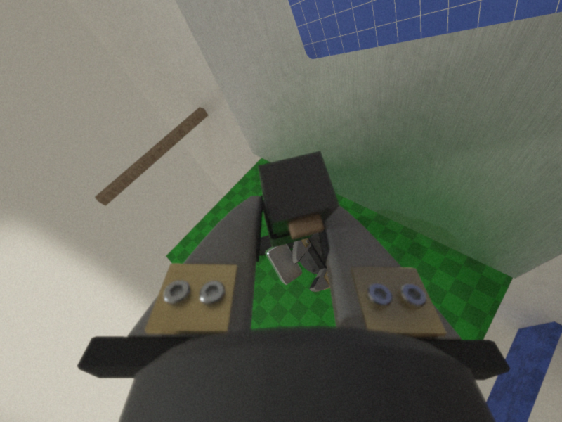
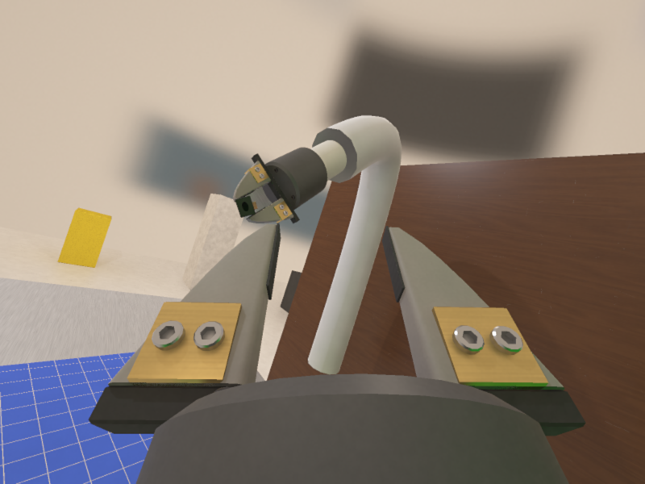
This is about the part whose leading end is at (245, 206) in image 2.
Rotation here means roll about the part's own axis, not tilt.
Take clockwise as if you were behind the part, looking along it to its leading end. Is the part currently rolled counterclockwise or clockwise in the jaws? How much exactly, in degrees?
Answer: Counterclockwise, 16°
